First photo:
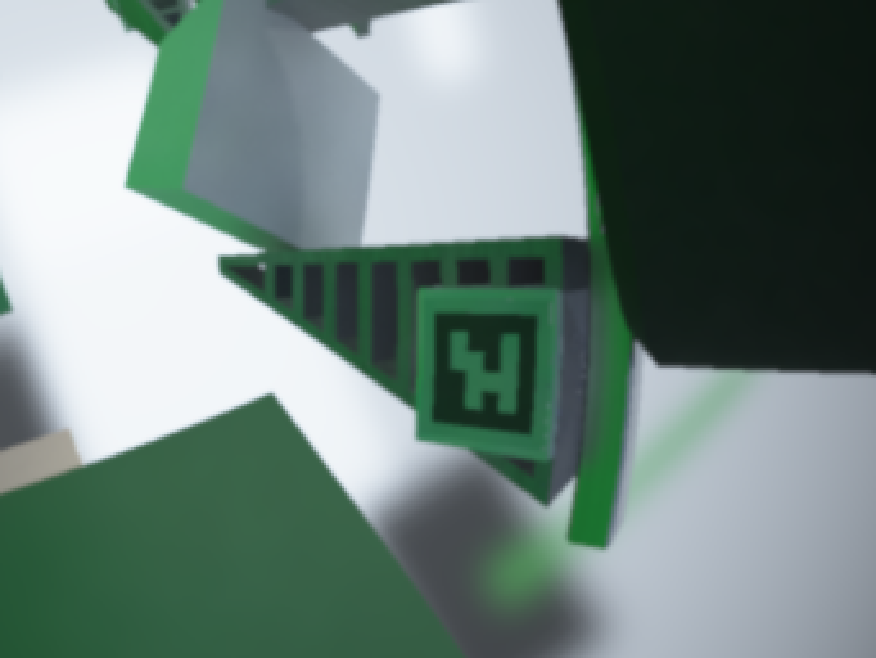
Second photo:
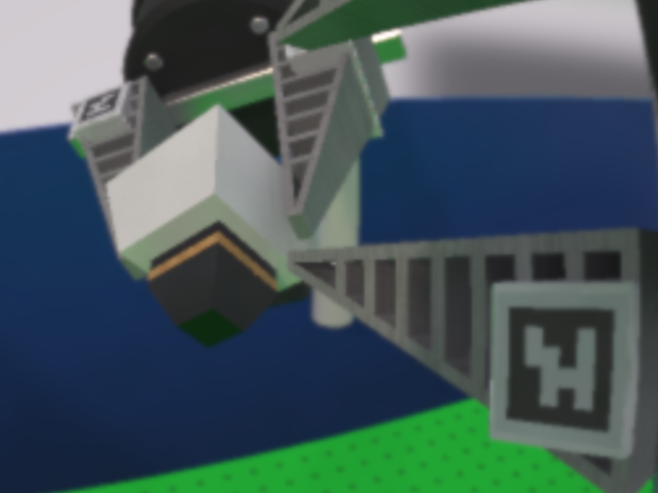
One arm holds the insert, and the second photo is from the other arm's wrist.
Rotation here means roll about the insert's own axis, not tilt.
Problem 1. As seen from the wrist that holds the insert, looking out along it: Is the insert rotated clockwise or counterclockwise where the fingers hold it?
Clockwise
